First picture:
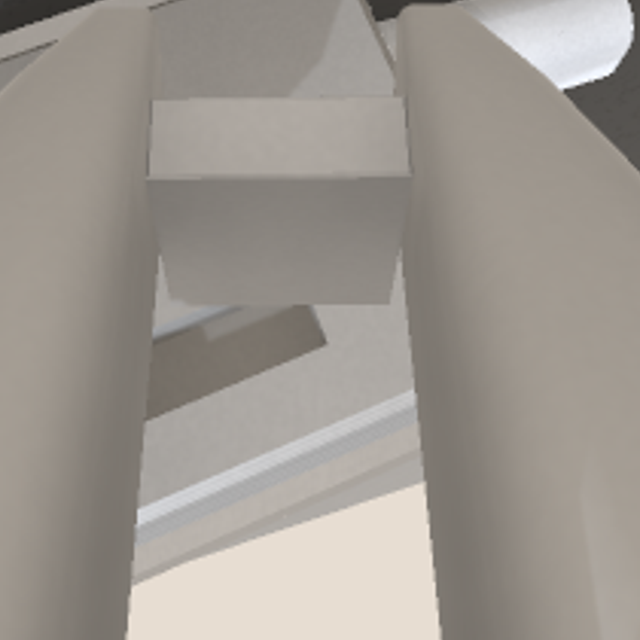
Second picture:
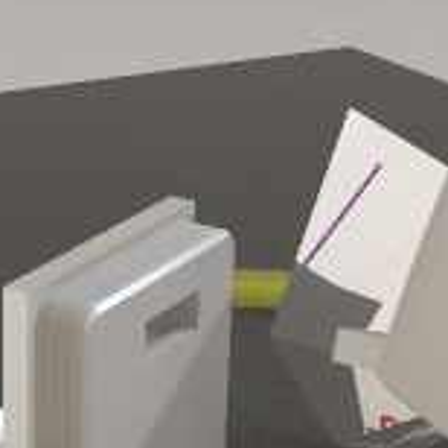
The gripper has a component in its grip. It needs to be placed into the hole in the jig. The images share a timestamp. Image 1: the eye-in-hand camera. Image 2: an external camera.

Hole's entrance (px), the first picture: (225, 342)
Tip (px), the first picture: (280, 270)
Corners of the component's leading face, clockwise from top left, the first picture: (174, 236), (384, 234), (389, 305), (171, 307)
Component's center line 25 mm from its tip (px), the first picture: (278, 136)
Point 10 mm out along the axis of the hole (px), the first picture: (219, 312)
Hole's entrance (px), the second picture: (172, 326)
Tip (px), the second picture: (354, 345)
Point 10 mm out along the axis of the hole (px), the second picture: (224, 339)
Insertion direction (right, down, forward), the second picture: [-0.84, -0.21, 0.50]
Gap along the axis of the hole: 35 mm
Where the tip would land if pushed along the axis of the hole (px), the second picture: (160, 300)
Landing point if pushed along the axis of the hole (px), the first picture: (289, 389)

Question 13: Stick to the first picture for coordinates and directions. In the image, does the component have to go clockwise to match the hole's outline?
No.

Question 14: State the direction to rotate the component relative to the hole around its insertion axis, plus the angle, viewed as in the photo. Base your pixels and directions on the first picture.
counterclockwise, 20°

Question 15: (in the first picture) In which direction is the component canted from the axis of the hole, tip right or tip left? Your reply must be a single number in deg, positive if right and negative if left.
-1

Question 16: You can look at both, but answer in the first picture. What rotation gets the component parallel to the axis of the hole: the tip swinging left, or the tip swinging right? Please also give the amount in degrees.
Right, 1°

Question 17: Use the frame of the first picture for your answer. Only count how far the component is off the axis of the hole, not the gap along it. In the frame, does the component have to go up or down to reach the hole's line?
It has to go up in the frame.

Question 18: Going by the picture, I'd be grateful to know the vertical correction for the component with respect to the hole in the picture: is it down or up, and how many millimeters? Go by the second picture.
Down, 4 mm

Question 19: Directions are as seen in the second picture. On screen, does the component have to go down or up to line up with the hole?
Down
